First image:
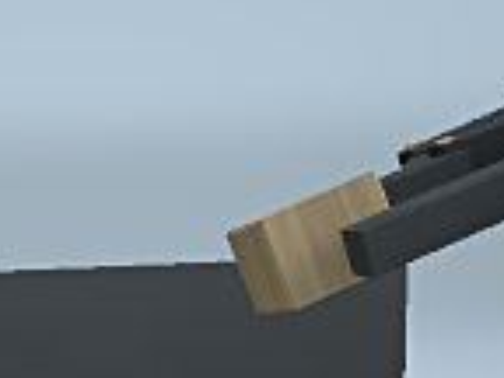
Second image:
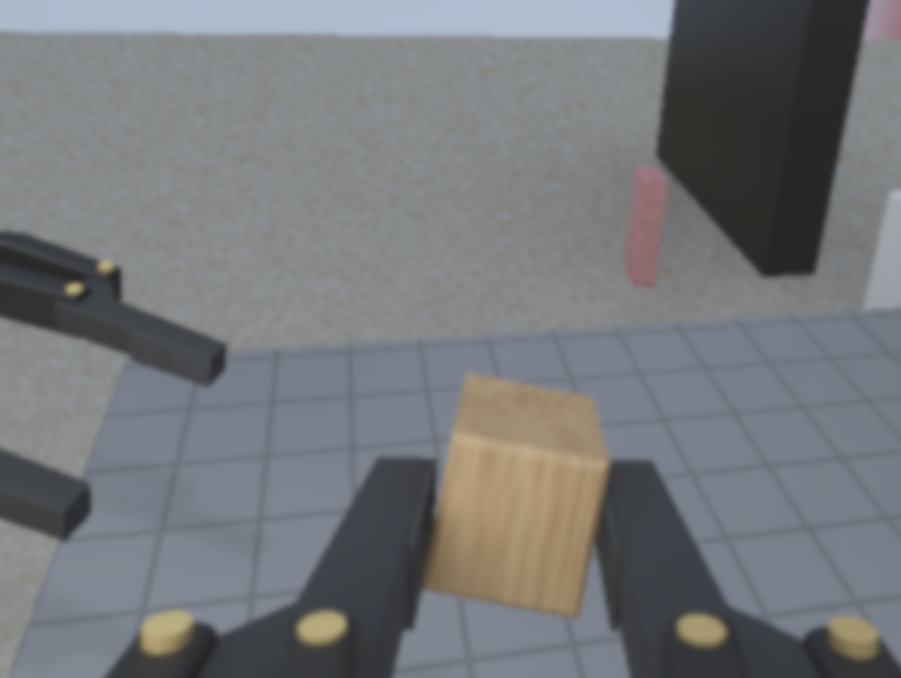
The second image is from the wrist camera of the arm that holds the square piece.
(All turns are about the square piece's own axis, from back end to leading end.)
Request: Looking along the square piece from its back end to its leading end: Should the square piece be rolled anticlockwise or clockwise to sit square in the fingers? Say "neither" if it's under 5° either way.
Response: anticlockwise

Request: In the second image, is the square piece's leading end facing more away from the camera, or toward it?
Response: away
